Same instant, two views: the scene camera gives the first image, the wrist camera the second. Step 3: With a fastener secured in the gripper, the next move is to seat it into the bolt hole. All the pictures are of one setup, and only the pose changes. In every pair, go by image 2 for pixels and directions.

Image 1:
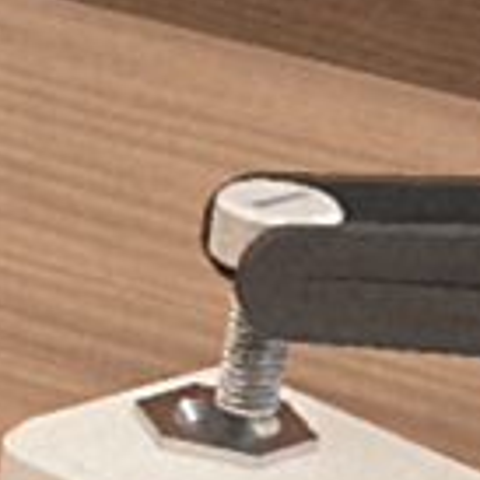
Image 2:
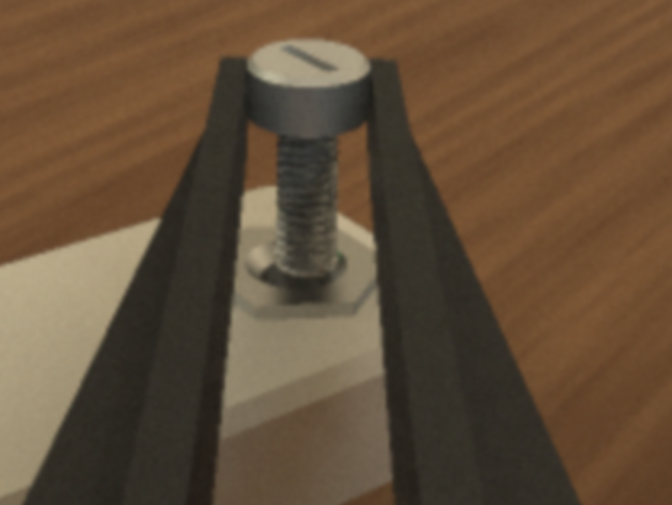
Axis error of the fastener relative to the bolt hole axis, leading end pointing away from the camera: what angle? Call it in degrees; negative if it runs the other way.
0
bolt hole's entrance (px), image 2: (296, 263)
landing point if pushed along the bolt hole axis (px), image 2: (306, 273)

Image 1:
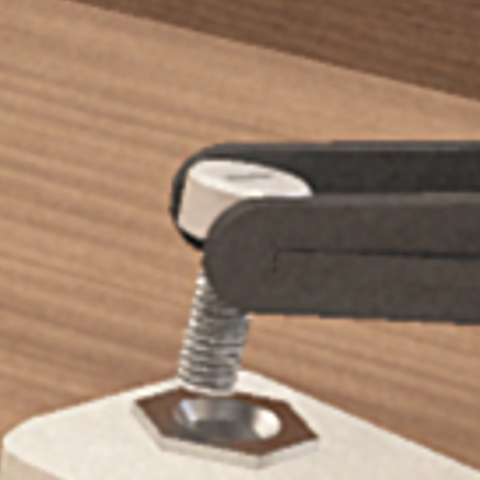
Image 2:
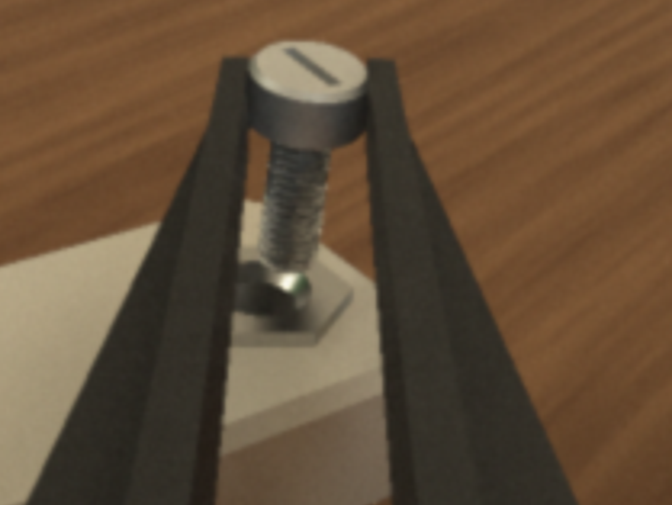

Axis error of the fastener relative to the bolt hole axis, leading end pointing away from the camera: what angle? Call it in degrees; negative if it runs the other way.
+4
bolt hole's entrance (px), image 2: (260, 287)
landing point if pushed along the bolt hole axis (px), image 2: (285, 278)

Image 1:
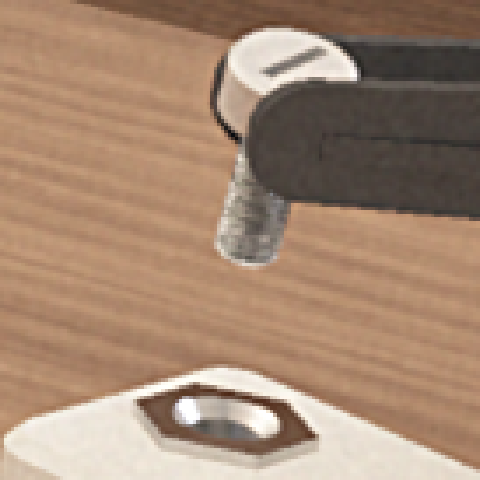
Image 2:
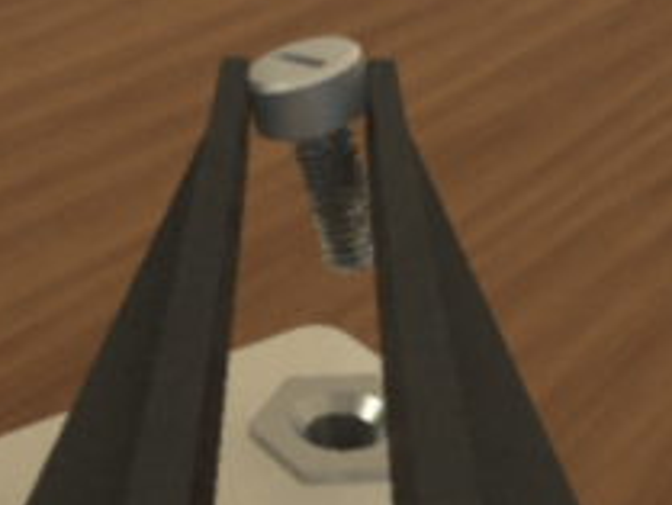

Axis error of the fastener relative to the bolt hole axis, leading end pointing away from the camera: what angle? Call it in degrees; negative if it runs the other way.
0
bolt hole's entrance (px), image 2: (341, 419)
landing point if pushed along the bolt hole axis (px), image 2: (354, 417)

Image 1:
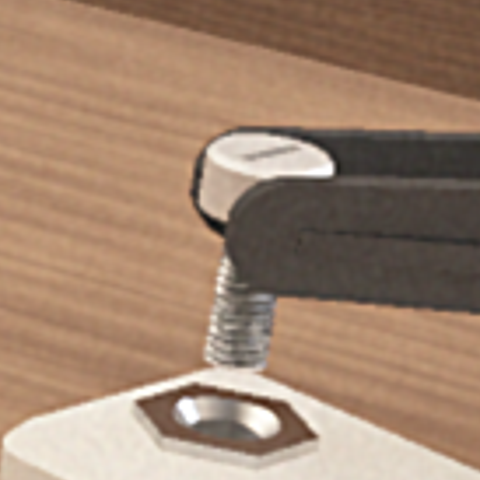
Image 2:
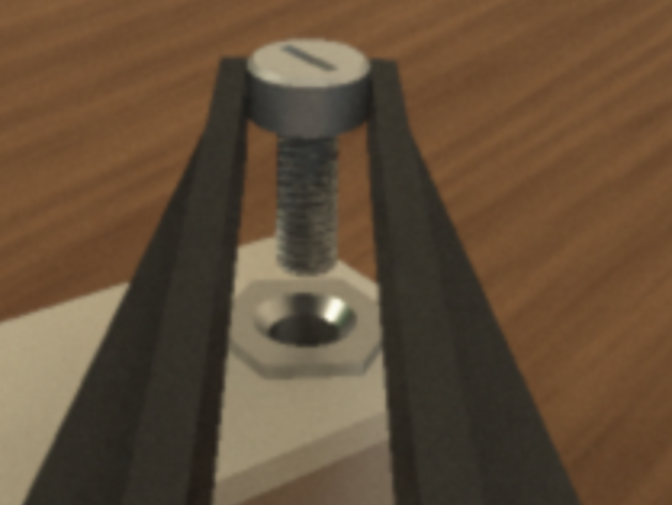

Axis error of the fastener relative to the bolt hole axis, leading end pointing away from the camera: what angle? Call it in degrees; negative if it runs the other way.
0
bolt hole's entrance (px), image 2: (304, 319)
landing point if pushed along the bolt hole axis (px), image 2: (305, 319)

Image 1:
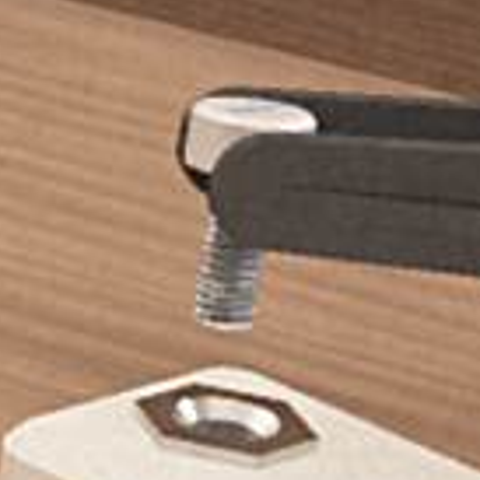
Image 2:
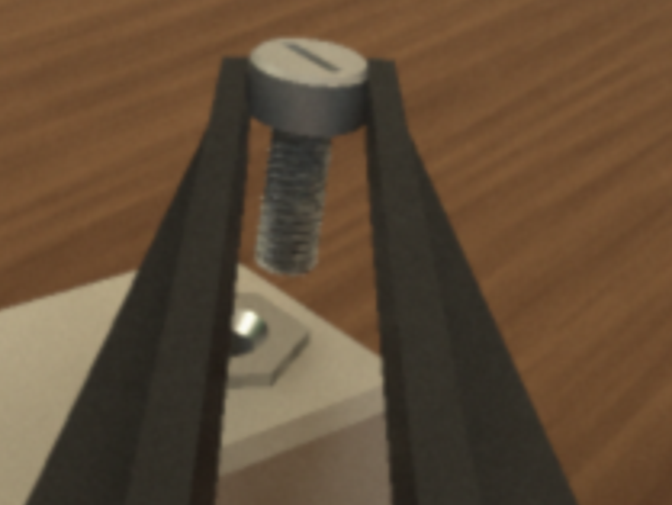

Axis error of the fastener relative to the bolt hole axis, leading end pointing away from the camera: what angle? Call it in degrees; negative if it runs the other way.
+1
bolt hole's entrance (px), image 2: (216, 332)
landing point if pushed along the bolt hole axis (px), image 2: (284, 333)

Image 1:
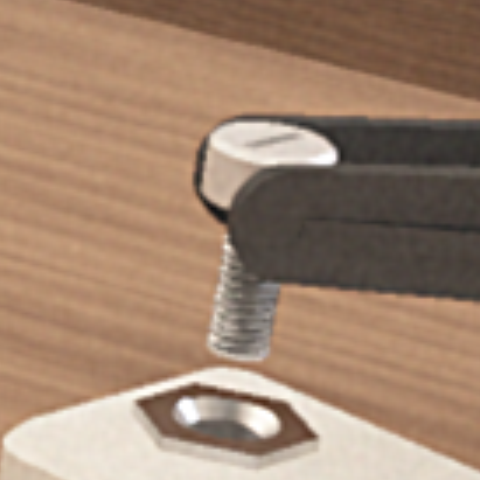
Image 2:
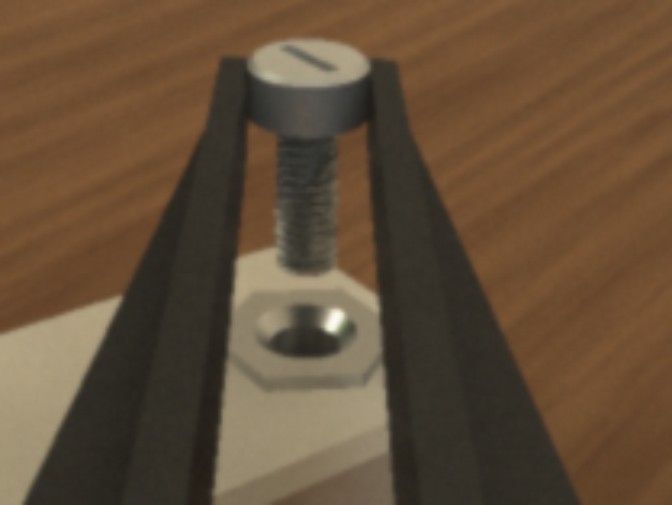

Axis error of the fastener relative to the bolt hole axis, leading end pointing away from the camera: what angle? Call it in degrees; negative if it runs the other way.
0
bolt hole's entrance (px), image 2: (305, 330)
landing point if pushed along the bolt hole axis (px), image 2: (305, 330)
